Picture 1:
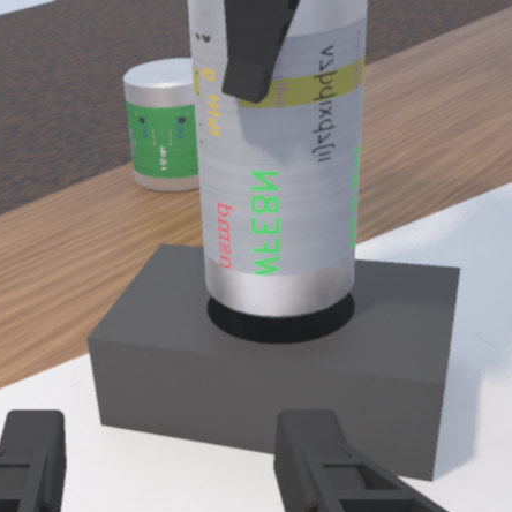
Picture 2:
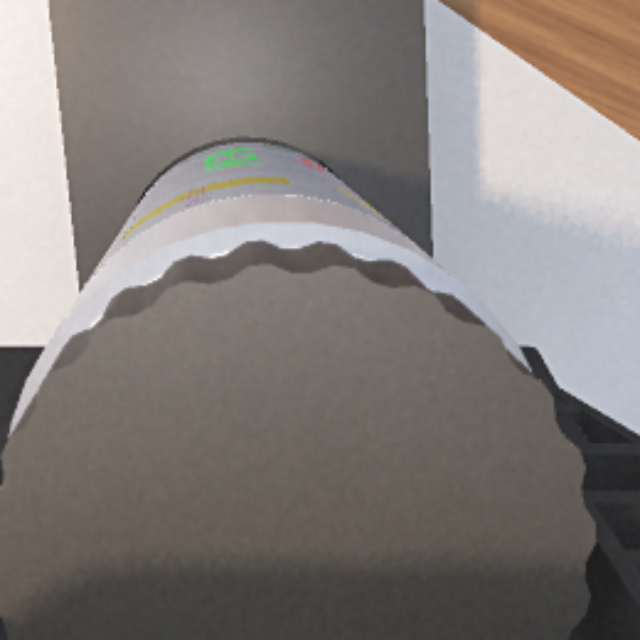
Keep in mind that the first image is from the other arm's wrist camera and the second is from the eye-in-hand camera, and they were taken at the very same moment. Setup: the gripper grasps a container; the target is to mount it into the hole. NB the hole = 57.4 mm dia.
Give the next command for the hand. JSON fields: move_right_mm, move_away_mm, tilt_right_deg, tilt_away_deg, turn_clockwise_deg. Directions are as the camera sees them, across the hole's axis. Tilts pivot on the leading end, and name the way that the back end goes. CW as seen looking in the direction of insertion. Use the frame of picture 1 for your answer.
{"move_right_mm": 0.2, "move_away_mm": 0.0, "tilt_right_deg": 0, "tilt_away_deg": 0, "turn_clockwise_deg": 0}
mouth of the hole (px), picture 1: [279, 304]
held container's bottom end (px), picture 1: [279, 282]
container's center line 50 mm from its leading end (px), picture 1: [277, 158]
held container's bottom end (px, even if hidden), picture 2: [247, 268]
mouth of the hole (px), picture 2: [246, 261]
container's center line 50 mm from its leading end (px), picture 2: [255, 324]
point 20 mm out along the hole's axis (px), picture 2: [249, 278]
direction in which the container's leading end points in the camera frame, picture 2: [0.00, -0.19, 0.98]
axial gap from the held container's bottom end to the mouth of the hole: 9.7 mm
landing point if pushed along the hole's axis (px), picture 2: [246, 260]
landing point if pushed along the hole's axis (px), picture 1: [279, 304]
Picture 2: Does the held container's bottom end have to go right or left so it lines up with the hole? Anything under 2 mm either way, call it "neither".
neither
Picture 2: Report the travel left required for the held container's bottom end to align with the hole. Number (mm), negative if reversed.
0.0
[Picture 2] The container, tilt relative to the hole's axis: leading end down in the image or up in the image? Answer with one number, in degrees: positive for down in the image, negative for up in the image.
0
